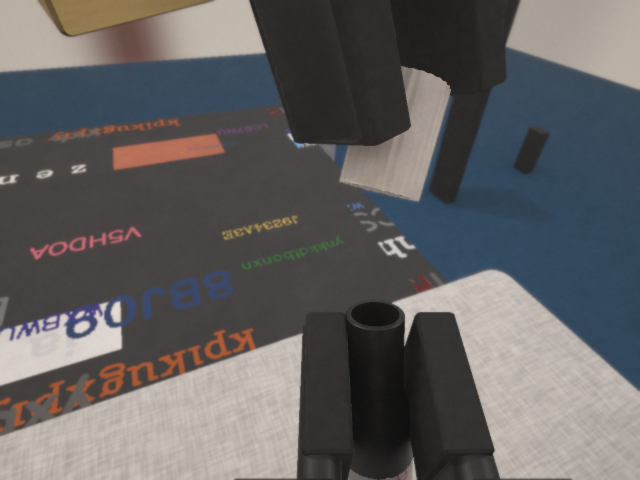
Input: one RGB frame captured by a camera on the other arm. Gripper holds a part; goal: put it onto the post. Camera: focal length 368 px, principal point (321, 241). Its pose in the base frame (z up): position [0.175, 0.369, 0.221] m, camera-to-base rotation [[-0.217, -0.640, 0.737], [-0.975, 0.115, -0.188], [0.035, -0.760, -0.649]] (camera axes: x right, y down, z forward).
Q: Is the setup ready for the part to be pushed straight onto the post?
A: Not yet. Swing the part's rear end 15° left and 14° closer to the camera, pivoting on its leading end. Shift the part 0.8 mm left and 4.1 mm closer to the camera. Then guide it straight on.

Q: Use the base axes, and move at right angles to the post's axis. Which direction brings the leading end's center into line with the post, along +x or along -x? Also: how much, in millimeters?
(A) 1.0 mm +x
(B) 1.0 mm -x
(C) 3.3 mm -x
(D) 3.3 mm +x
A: C

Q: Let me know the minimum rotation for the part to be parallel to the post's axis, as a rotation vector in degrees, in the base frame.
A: [-18, -7, 7]

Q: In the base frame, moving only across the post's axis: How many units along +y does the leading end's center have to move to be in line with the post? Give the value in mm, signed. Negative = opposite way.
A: +2.2

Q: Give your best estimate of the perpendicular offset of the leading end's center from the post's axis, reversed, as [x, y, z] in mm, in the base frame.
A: [-3.3, 2.2, 1.3]

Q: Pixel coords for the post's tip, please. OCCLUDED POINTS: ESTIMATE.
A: (375, 313)

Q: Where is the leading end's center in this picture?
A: (378, 191)

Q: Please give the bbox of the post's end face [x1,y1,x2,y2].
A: [345, 299, 405, 329]

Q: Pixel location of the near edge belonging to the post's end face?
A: (375, 329)

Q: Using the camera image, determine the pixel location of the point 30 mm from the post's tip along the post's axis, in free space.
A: (374, 182)

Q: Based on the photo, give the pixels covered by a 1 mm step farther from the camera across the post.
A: 2.2

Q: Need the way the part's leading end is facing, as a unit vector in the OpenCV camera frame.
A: [-0.25, 0.96, 0.13]

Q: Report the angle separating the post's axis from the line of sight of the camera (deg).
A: 60°

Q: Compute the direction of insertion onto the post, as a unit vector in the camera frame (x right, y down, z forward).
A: [0.05, 0.95, 0.32]

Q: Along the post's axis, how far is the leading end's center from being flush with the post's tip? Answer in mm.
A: 27.4 mm

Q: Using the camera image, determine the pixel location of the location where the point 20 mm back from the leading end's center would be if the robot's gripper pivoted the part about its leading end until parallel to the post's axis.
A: (378, 90)

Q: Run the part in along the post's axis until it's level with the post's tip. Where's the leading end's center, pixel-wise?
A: (378, 304)
